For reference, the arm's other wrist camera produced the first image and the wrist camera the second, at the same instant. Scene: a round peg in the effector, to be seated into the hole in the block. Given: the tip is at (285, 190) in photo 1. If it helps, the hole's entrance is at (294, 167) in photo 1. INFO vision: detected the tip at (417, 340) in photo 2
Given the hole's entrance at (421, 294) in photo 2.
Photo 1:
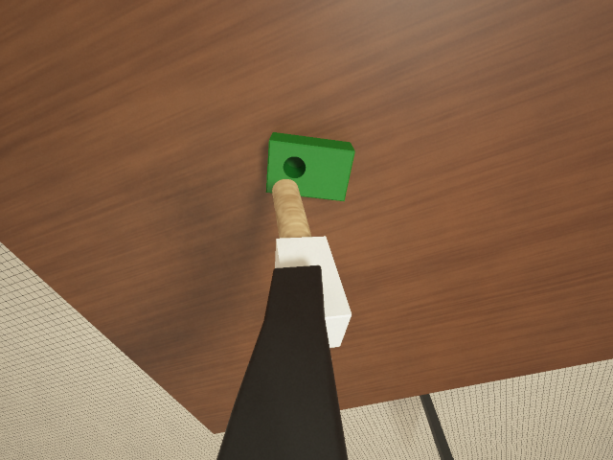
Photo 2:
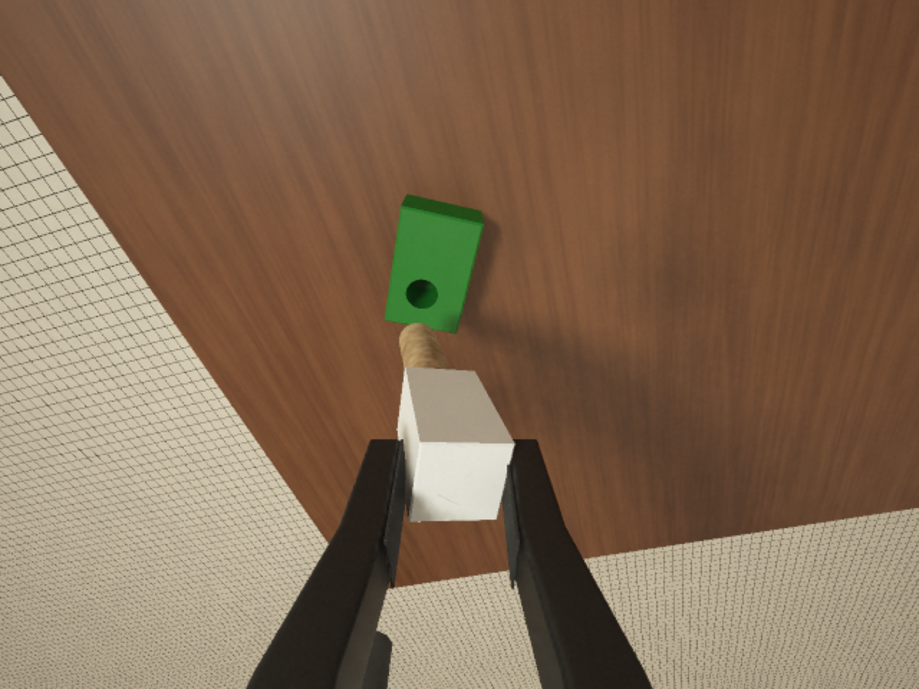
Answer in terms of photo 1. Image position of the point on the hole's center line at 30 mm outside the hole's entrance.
(292, 182)

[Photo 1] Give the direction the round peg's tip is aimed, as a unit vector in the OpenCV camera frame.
[-0.17, -0.66, 0.73]

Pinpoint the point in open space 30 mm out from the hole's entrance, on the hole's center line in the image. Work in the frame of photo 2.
(417, 320)

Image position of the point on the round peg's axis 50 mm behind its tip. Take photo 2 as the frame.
(433, 391)

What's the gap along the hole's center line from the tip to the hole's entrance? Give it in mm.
40.2 mm

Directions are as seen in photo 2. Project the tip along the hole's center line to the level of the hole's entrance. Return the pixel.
(423, 302)

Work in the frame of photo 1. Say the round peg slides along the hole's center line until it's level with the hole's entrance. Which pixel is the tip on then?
(288, 169)

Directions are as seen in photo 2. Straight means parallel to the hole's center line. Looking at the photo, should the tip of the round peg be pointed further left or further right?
It should be pointed further right.

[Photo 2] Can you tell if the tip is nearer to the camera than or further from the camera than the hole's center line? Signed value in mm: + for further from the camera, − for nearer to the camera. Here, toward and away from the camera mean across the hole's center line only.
4.2

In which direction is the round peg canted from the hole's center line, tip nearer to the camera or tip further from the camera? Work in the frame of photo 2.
further

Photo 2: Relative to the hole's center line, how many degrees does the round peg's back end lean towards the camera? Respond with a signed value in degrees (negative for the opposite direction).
11

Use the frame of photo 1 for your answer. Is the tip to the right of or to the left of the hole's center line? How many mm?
left, 4.1 mm

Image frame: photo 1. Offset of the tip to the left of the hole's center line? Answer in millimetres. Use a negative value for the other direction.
4.1

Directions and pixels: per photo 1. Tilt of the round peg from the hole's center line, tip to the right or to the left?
left

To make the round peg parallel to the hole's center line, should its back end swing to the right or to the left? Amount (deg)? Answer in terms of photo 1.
left, 12 degrees
